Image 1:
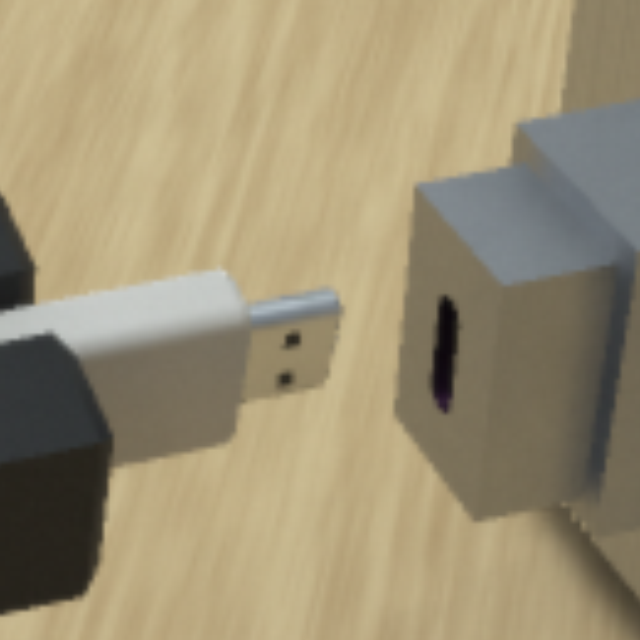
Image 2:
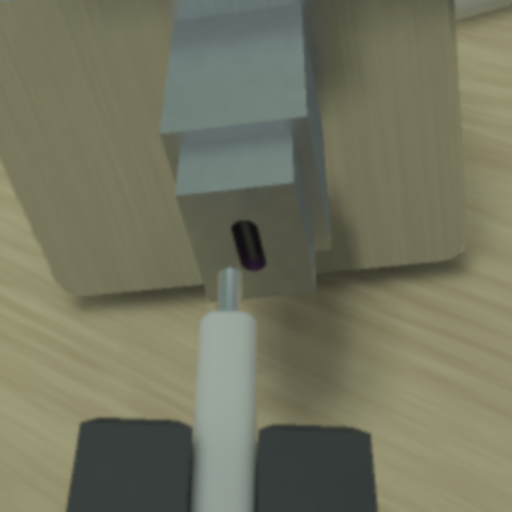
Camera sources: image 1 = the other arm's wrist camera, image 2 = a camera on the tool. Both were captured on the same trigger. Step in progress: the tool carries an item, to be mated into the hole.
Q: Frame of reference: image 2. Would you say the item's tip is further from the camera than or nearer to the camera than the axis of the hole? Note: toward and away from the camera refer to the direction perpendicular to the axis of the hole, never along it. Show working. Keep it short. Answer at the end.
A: Image 2: leading end at x=229, y=291, hole at x=249, y=246
Image 1: leading end at x=328, y=336, hole at x=444, y=354
Let g be the gap along the axis, d the offset away from image 2's camera, and s the offset to the right in image 2
s ≈ -2.0 mm
In image 2 it looks 4.7 mm out along the axis: 0.76 g + 0.65 d + 0.01 s = 4.7
In image 1 it looks -2.7 mm across the axis (down is positive): 0.66 d + 0.75 s = -2.7
Solving: g = 7.8 mm, d = -1.8 mm
Final answer: nearer
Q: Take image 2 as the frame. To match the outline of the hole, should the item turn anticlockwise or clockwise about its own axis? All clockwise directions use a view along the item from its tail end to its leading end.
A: anticlockwise
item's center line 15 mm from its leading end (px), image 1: x=113, y=380
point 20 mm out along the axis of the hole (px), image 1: x=161, y=412
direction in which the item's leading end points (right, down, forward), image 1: [0.96, -0.20, 0.21]
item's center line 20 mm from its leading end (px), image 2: x=223, y=473
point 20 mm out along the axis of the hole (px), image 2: x=246, y=406
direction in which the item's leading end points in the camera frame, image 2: [0.03, -0.61, 0.79]
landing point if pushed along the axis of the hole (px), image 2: x=231, y=235
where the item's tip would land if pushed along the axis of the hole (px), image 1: x=437, y=314
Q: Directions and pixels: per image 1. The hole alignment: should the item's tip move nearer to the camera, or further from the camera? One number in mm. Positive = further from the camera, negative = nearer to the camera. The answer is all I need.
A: 0.0
